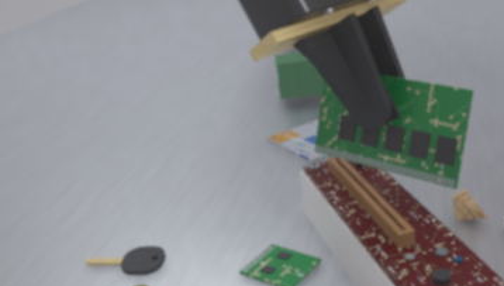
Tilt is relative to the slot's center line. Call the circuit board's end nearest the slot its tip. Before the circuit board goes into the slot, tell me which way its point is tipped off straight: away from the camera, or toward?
Toward

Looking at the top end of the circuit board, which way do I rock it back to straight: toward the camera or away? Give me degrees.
Toward the camera, 16°

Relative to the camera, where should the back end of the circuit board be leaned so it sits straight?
Toward the camera

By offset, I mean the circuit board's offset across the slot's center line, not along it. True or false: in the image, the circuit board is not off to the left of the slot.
True

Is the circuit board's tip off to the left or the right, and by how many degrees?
The left, 11°

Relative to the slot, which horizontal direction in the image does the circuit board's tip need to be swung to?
Right
